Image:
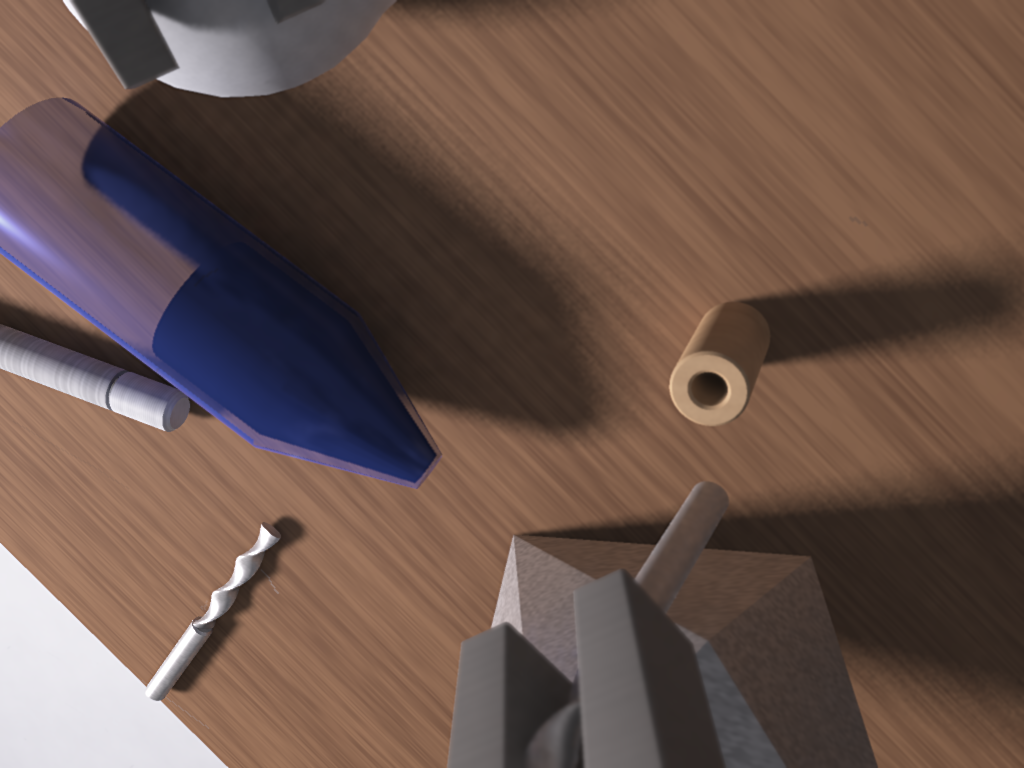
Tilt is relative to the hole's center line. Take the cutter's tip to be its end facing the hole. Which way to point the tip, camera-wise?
Away from the camera.
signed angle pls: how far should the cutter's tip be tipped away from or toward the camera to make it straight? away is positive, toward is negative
+8°
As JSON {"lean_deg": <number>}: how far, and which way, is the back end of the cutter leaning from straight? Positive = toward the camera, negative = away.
{"lean_deg": -8}
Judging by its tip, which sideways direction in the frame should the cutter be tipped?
Left
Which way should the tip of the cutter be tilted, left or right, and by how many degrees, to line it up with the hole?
Left, 6 degrees
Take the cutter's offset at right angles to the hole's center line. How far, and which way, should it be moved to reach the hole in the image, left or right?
6 mm left
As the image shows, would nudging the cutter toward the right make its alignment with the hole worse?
Yes
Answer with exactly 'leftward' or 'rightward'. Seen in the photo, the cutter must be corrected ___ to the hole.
leftward
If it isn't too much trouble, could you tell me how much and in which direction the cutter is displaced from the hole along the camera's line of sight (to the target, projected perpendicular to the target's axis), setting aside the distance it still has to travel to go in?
7 mm away from the camera
